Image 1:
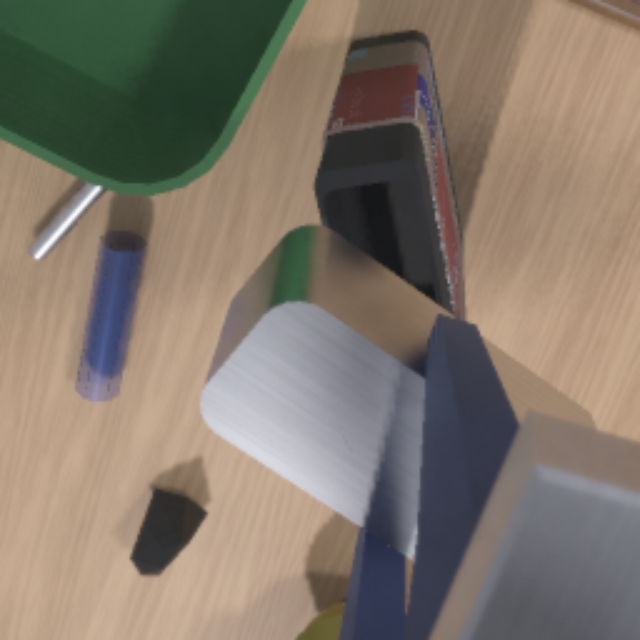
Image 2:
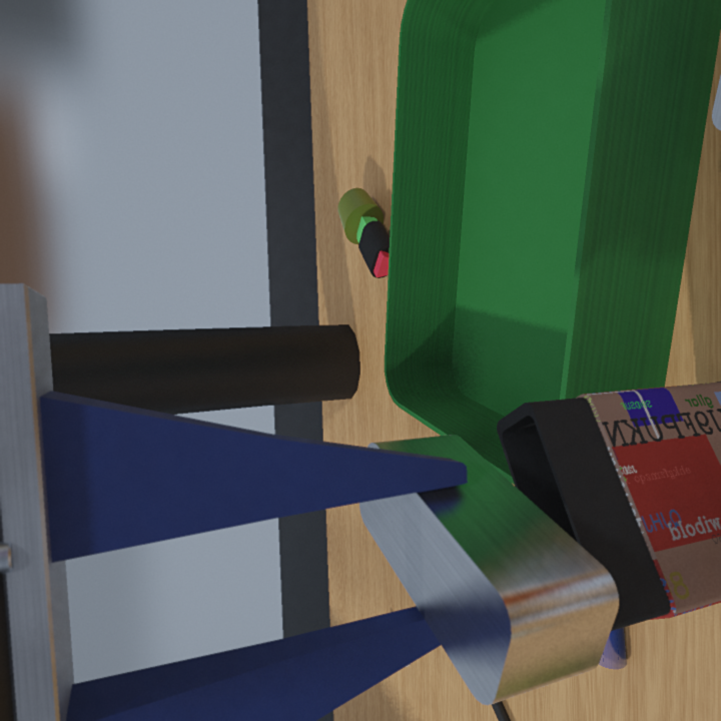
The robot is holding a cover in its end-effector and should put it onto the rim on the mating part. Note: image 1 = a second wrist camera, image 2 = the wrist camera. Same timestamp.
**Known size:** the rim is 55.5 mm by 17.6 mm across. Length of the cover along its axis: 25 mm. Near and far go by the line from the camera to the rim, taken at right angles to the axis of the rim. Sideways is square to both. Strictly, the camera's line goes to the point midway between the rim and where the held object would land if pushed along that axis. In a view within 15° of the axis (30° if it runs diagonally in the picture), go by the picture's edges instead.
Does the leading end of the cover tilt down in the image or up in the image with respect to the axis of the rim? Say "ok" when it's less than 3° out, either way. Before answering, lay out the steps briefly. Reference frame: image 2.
Leading end at (509, 533)
20 mm back along its center line: (435, 547)
If it were straight, that would be at (434, 548)
The difference has a component of 0.2 px up in the image
At about 4.81 px/mm, that's 0.2 / 4.81 = 0.0 mm
Its back end leans asin(0.0 / 20) = 0° that way
Answer: ok

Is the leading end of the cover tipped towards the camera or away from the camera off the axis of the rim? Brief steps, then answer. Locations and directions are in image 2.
Leading end at (509, 533)
20 mm back along its center line: (435, 547)
If it were straight, that would be at (434, 548)
The difference has a component of 1.4 px towards the camera
At about 2.04 px/mm, that's 1.4 / 2.04 = 0.7 mm
Its back end leans asin(0.7 / 20) = 2° that way, so its leading end points away from the camera
Answer: Away

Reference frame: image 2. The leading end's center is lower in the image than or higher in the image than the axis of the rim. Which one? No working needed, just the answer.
Lower

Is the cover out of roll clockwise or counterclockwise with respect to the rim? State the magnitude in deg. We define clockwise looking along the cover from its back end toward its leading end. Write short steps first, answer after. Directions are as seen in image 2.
Across its leading end, its midline runs from (498, 574) to (520, 490)
Matched to the rim, that would run from (482, 543) to (540, 522)
So it's rolled about 42° counterclockwise
Answer: Counterclockwise, 42°

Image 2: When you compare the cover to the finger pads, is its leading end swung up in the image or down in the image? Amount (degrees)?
Down, 2°

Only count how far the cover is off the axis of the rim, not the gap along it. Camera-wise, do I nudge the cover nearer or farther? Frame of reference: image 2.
farther

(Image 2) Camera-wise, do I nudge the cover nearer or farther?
farther

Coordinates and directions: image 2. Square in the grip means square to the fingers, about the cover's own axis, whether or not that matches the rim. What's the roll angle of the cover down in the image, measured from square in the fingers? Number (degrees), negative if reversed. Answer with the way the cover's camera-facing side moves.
20
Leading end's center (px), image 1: (416, 375)
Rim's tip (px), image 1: (393, 315)
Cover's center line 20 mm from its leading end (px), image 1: (418, 451)
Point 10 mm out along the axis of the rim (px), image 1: (390, 345)
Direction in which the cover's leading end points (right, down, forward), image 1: [-0.01, -0.31, 0.95]
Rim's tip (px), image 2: (545, 514)
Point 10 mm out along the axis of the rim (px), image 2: (513, 520)
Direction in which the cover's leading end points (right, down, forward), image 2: [0.92, -0.03, 0.40]
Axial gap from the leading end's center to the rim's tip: 14.7 mm
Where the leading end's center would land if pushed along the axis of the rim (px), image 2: (559, 523)
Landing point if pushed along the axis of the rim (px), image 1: (417, 328)
